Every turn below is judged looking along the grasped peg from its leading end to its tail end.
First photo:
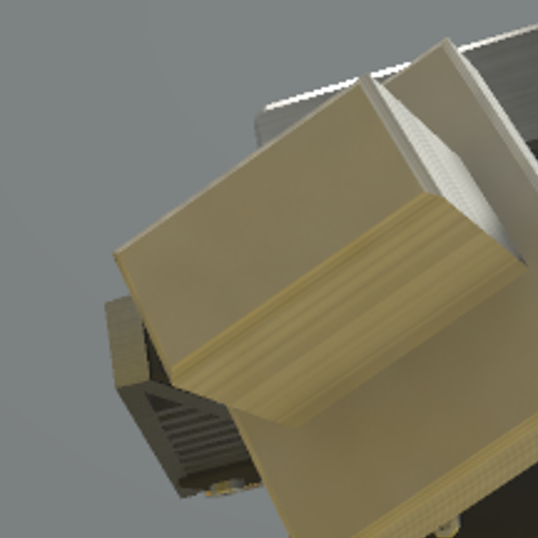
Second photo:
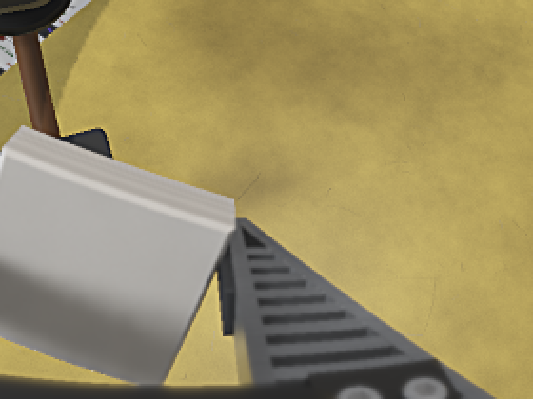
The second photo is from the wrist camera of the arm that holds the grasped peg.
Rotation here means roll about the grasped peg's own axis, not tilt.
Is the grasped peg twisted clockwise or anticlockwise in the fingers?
anticlockwise
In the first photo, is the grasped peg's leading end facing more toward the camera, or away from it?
toward
